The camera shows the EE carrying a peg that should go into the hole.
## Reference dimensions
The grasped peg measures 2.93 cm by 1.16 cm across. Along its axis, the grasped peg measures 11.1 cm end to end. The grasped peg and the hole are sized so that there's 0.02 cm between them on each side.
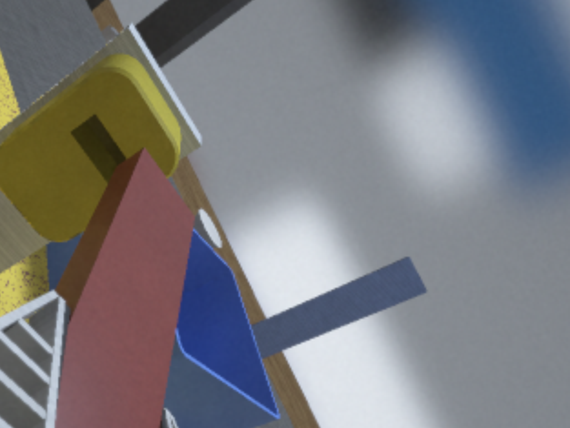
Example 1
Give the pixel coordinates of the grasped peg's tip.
[156, 192]
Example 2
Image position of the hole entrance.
[106, 156]
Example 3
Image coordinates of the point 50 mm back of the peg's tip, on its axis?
[130, 274]
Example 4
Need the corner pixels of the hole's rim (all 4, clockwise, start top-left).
[69, 132], [95, 113], [141, 179], [116, 195]
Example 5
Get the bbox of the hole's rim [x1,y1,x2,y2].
[69, 113, 141, 195]
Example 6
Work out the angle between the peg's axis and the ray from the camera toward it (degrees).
26 deg
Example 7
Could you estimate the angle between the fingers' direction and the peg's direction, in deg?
14 deg
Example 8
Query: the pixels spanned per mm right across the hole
2.6
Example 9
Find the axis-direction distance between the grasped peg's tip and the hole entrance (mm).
27.1 mm
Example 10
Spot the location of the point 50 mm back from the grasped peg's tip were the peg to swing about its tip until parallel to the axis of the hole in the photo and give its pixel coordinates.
[144, 269]
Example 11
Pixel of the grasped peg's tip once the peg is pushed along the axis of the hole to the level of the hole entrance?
[160, 163]
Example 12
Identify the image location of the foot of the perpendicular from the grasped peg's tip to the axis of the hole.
[95, 183]
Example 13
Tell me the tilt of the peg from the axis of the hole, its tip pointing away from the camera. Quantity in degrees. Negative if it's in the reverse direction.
-3
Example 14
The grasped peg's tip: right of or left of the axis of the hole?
Right
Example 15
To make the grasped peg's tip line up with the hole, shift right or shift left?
Left
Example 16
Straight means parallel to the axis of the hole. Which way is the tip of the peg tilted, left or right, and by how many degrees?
Right, 4 degrees
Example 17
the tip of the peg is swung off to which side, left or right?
right
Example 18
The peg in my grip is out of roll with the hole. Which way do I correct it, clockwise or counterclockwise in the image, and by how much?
Clockwise, by 2°.
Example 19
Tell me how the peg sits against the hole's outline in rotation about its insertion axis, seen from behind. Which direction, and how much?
Counterclockwise, 2 degrees
